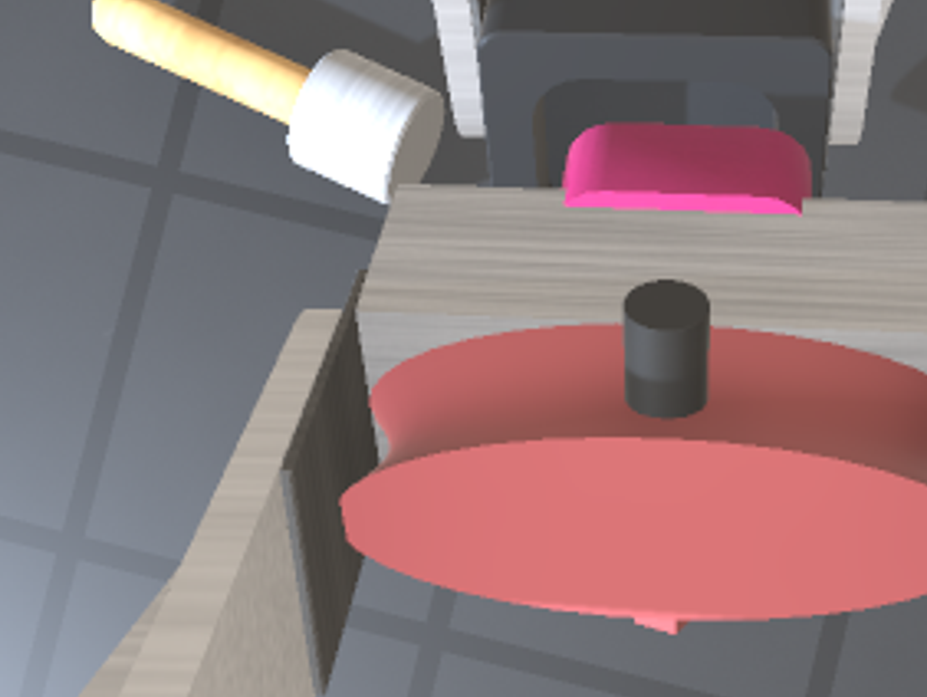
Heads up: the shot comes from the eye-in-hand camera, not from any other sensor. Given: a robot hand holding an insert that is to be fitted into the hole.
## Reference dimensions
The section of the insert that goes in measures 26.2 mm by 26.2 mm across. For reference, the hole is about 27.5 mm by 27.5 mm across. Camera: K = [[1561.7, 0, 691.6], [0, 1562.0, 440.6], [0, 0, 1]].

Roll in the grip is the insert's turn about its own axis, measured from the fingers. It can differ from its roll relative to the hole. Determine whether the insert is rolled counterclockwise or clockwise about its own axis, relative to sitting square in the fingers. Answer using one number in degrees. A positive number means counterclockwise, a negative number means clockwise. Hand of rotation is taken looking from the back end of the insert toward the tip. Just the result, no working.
0

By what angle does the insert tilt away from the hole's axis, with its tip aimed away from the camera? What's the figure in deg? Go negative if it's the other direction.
5

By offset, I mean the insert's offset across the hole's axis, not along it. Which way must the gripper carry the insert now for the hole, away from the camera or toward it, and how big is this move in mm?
Away from the camera, 1.2 mm.

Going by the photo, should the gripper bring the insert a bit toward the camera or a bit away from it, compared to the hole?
A bit away from the camera, 1.2 mm.

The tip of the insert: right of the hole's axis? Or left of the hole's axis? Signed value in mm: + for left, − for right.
-3.9

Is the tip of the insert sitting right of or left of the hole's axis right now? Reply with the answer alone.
right

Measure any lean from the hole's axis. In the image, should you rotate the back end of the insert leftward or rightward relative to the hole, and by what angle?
Rightward, 2°

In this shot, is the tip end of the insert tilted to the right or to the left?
It's tilted to the right.

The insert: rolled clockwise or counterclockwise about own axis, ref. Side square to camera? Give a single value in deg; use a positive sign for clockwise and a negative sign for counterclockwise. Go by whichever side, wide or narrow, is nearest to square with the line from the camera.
-4

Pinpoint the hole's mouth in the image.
[656, 182]

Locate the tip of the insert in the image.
[688, 223]

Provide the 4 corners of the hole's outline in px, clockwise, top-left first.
[528, 77], [781, 83], [769, 275], [543, 270]

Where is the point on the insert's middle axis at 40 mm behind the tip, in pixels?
[667, 467]

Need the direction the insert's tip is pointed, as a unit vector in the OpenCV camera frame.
[0.05, -0.66, 0.75]

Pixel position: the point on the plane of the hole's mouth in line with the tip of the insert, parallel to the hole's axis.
[690, 175]

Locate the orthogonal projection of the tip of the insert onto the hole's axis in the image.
[653, 230]
